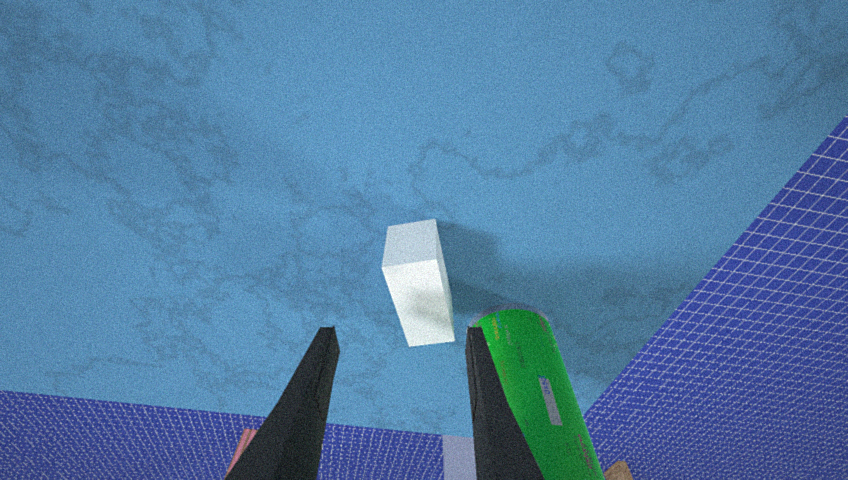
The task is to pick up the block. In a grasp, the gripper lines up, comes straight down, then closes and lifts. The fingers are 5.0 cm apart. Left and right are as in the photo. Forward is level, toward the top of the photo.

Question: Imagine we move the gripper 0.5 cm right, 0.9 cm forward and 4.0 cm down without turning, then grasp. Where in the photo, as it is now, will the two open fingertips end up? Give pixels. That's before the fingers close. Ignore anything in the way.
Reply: [363, 257] and [471, 257]

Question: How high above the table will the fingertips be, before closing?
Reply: 2.2 cm

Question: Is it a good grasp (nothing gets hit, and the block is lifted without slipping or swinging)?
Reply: Yes

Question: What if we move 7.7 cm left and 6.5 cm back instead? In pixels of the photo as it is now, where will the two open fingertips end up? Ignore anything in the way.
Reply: [202, 422] and [302, 422]

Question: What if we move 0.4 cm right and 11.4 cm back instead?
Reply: [371, 465] and [458, 466]

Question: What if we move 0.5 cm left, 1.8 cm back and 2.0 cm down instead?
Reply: [341, 327] and [449, 327]

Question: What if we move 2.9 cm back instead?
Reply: [346, 380] and [461, 381]
